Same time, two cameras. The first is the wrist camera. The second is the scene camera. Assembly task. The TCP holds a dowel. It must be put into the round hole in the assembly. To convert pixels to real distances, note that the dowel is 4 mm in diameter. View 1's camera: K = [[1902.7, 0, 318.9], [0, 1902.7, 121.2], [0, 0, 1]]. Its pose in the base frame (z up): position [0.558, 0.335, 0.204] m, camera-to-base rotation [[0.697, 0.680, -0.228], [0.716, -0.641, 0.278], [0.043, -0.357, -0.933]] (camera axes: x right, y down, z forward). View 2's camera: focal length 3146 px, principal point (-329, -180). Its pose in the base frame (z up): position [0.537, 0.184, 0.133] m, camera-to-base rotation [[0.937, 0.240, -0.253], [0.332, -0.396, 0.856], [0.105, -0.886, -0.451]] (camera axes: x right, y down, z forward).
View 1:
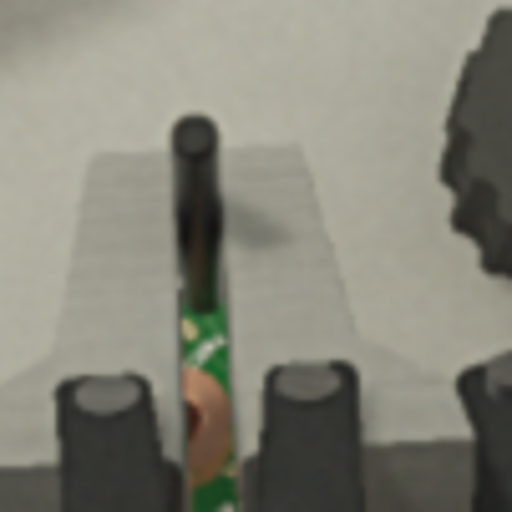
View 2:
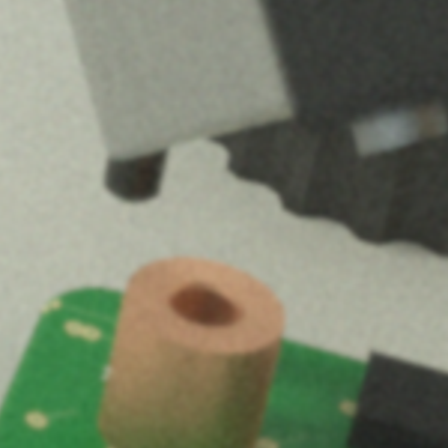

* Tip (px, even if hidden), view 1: (203, 298)
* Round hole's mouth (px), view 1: (179, 418)
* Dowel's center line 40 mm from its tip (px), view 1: (196, 167)
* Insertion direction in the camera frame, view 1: [-0.04, 0.36, 0.93]
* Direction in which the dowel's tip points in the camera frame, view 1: [-0.04, 0.36, 0.93]
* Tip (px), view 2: (130, 192)
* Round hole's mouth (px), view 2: (205, 304)
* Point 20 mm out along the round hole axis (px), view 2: (263, 42)
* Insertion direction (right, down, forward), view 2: [-0.11, 0.89, 0.45]
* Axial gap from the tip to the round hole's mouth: 0.4 mm
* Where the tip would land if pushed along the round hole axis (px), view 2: (129, 197)
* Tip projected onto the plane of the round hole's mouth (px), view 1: (203, 299)

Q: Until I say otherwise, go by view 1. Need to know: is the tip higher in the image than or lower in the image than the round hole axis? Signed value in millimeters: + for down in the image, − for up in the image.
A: -12.2

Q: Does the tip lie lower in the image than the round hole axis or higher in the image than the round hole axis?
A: Higher

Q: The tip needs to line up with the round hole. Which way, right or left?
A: Left

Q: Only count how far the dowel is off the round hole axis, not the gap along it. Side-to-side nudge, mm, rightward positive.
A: -2.1 mm

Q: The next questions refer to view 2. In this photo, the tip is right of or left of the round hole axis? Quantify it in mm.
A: Left, 6.4 mm

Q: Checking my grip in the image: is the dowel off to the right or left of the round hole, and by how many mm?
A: Left, 6.4 mm
